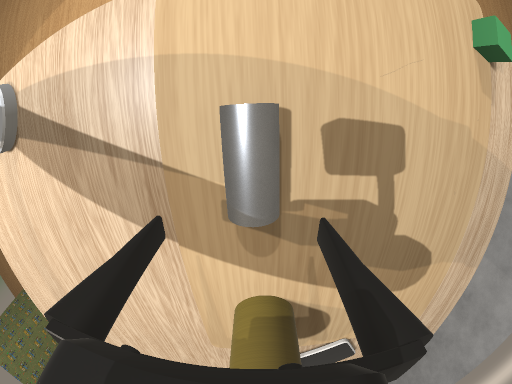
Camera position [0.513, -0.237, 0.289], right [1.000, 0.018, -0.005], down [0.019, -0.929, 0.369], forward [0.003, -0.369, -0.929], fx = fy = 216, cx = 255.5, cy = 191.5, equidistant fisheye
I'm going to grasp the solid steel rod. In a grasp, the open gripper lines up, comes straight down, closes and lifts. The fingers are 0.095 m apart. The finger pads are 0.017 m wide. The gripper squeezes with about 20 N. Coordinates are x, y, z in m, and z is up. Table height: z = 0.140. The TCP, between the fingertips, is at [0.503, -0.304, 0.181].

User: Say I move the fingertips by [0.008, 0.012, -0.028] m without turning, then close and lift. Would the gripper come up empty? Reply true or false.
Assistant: false

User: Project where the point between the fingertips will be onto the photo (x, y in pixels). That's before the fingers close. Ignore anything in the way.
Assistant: [253, 192]

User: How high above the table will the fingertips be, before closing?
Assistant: 0.014 m

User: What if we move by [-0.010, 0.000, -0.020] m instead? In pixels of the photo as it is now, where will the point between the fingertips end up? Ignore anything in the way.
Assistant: [226, 213]
